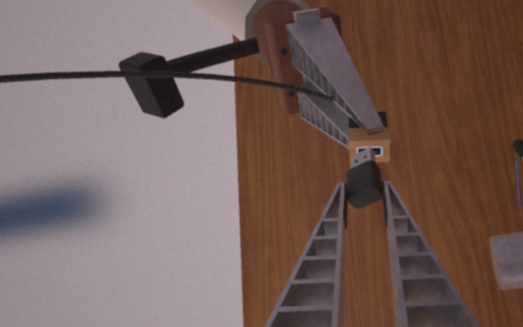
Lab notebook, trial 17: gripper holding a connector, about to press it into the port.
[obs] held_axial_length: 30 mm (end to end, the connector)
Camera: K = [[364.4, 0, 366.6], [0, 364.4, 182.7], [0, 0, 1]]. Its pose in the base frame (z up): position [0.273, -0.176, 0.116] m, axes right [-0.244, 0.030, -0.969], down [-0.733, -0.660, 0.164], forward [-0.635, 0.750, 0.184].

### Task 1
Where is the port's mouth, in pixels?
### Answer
(369, 151)
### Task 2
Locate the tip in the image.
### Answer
(362, 154)
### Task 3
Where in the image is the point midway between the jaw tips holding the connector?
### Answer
(364, 189)
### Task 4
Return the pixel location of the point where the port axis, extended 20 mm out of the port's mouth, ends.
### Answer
(371, 174)
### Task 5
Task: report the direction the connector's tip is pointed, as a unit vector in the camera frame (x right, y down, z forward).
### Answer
[-0.04, -0.71, 0.70]
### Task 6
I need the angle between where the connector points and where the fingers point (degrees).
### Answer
7.5 degrees
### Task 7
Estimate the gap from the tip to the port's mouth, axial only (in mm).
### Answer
12 mm
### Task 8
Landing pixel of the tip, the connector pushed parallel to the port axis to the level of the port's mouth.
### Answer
(362, 141)
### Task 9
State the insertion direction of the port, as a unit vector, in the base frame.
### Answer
[0.00, 1.00, 0.07]
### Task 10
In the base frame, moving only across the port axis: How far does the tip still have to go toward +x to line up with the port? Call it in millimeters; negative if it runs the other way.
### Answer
-7
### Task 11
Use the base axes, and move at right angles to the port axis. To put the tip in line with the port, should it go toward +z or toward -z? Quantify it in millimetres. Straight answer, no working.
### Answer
-z, 2 mm
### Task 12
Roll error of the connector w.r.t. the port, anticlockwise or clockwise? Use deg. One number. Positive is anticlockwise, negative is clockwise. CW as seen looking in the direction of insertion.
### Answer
30.5
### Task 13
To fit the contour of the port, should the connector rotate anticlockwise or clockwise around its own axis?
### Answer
Clockwise
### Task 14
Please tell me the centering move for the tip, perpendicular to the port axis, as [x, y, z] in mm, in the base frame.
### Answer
[-7.4, 0.1, -2.2]
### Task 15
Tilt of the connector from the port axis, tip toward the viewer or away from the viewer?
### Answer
Toward
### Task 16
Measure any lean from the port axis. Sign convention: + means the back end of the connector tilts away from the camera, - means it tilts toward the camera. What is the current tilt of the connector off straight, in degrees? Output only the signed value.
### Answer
+5.2
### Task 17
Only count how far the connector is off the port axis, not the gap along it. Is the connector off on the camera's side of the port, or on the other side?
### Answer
the camera's side
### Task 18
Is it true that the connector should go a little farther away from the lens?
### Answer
Yes
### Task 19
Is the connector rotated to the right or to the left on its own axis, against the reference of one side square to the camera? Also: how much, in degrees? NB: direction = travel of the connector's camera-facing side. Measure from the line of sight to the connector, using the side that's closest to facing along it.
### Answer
Left, 29.9 degrees
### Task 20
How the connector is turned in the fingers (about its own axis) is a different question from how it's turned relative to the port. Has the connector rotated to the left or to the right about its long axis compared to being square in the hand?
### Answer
Left
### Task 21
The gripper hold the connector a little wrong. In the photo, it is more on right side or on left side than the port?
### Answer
Left side
